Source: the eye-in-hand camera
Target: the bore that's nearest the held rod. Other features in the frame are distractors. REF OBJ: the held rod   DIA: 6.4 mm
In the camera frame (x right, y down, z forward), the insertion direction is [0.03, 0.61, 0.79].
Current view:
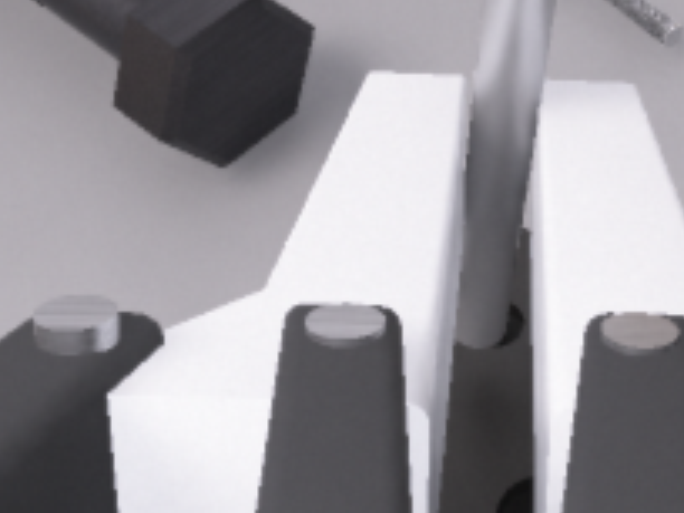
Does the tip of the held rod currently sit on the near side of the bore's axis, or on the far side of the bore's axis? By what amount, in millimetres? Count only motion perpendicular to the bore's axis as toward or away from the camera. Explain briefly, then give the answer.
Leading end at (477, 325), bore at (495, 323)
Gap along the axis ≈ 7.9 mm
Pushed straight in, it lands at (484, 362)
Its miss has a component of 36.0 px to the near side
Scale that way ≈ 7.03 px/mm
Offset = 36.0 / 7.03 = 5.1 mm
Answer: near side, 5.1 mm

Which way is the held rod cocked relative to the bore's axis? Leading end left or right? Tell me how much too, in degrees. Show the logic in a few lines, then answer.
Leading end at (477, 325)
30 mm back along its center line: (501, 143)
If it were straight, that would be at (446, 153)
The difference has a component of 55.3 px right
At about 10.39 px/mm, that's 55.3 / 10.39 = 5.3 mm
Its tail end leans asin(5.3 / 30) = 10° that way, so its leading end points left
Answer: left, 10°
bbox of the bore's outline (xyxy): [467, 300, 524, 347]
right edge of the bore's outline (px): (523, 318)
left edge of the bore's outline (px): (467, 328)
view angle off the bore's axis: 34°
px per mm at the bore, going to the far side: 6.9
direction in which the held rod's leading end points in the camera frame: [-0.14, 0.64, 0.75]
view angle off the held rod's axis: 36°
